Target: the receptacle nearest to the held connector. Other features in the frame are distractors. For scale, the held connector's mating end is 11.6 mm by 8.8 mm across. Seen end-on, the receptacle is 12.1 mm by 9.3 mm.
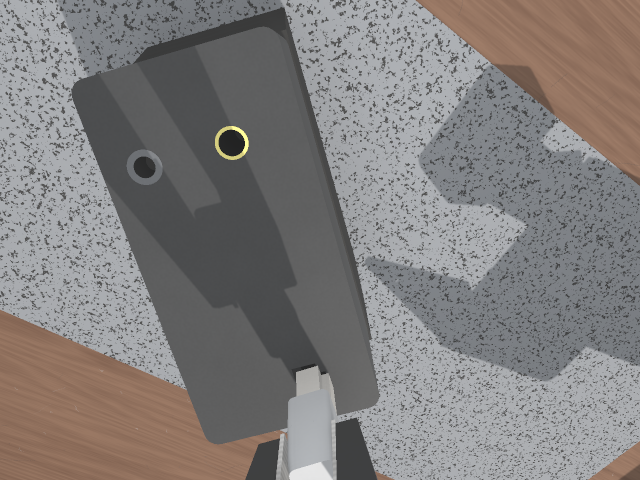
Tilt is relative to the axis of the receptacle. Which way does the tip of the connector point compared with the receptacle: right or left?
Left
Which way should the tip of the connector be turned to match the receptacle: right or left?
Right
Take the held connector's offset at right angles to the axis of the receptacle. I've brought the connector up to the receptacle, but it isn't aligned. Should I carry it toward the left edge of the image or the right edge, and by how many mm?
The left edge, 1.2 mm
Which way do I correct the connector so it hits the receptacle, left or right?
left
